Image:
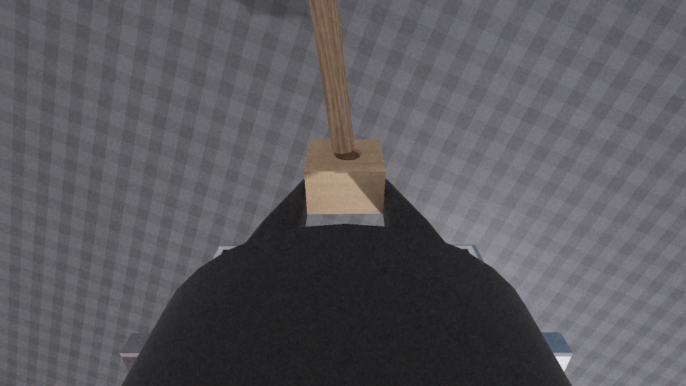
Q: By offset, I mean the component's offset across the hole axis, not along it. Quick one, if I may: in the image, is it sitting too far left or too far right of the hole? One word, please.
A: left

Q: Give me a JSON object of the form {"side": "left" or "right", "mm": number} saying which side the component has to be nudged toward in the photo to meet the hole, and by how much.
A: {"side": "right", "mm": 2}

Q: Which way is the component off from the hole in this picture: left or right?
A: left

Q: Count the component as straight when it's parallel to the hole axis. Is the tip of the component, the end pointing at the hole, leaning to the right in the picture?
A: Yes

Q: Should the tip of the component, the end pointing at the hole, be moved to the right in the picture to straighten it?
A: No
